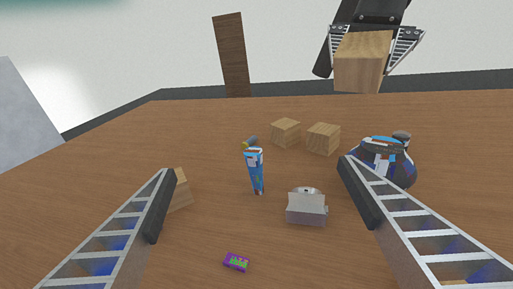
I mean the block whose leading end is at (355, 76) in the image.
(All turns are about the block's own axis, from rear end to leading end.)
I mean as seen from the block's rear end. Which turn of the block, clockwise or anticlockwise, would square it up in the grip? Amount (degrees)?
Anticlockwise, 9.6°
